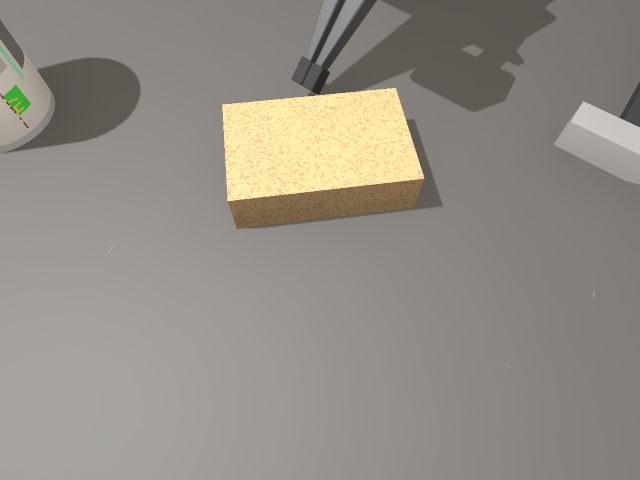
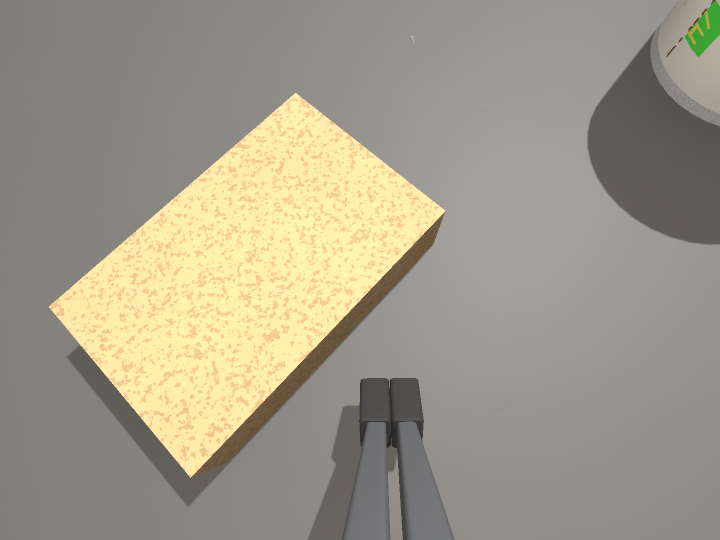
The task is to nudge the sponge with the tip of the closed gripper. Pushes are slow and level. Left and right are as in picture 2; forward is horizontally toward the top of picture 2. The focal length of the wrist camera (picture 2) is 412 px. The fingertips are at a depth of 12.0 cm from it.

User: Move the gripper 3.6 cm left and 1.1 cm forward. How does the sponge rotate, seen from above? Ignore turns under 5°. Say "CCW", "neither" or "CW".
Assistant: CW

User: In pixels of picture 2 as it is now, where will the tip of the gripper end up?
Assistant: (268, 354)

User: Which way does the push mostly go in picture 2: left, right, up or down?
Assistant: left

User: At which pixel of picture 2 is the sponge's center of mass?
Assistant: (263, 272)

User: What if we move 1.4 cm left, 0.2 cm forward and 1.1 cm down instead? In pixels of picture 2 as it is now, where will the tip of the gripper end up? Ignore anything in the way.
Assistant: (344, 386)
